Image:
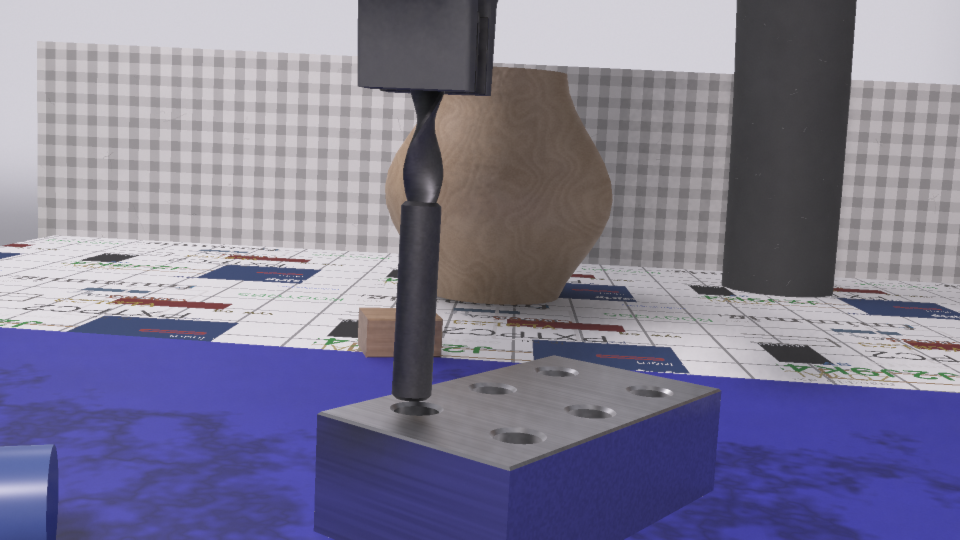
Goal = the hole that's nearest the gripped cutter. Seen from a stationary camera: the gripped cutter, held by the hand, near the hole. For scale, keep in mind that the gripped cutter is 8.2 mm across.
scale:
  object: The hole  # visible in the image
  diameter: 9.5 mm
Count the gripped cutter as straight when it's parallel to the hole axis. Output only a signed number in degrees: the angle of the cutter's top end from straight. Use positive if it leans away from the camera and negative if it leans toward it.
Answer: 3
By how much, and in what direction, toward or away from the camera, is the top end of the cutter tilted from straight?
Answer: 3° away from the camera
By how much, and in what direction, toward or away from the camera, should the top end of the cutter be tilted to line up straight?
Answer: 3° toward the camera
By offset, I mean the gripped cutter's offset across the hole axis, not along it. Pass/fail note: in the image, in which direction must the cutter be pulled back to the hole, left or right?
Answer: Right
